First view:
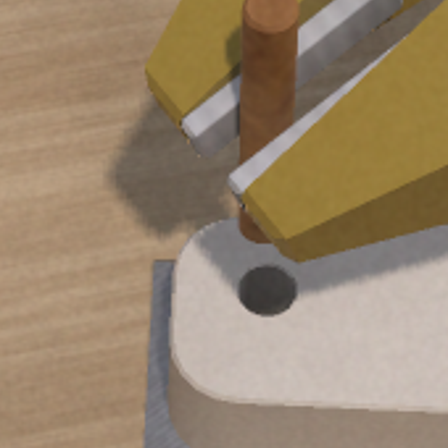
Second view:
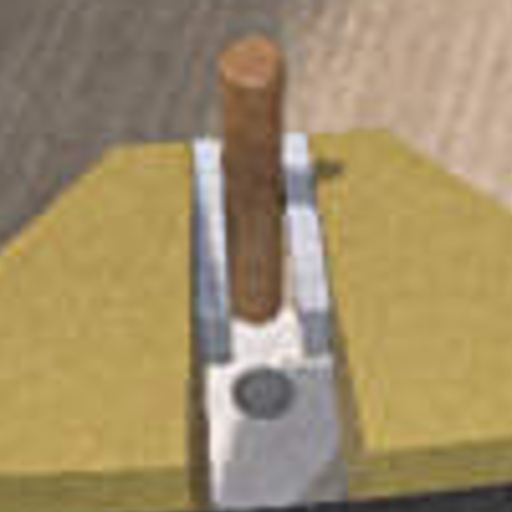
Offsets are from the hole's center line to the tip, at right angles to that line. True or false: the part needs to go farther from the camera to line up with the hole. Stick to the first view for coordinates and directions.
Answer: True
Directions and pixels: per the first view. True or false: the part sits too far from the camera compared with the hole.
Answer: False
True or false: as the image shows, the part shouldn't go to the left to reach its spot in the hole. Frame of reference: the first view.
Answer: True
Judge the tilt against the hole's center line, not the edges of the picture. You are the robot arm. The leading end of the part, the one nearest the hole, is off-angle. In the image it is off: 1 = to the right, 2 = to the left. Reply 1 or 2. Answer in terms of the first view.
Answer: 1
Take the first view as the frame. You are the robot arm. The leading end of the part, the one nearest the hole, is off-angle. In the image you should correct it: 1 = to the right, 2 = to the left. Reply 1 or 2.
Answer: 2
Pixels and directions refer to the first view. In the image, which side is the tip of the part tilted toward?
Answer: Right
